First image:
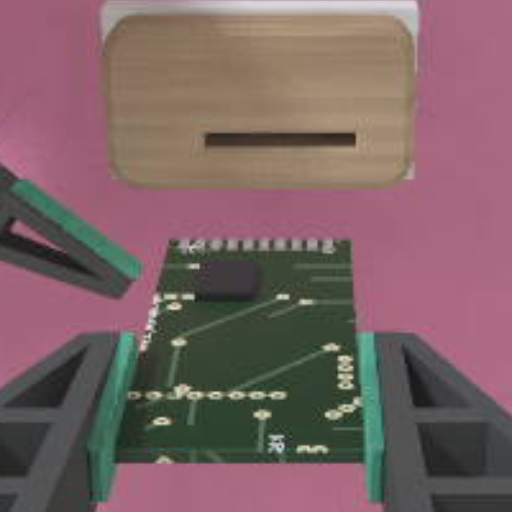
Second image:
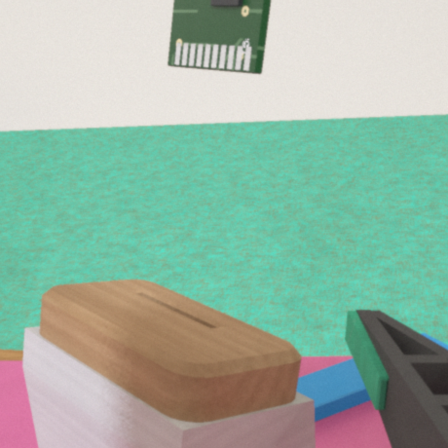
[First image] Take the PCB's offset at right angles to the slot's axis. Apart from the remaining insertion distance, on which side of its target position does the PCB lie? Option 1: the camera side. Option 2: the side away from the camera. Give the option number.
2

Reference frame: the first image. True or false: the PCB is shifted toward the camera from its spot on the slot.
False

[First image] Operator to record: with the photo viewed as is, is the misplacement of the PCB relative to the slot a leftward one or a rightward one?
Leftward

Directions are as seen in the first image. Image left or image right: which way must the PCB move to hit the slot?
Image right

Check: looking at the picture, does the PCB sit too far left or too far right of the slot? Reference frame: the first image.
Too far left
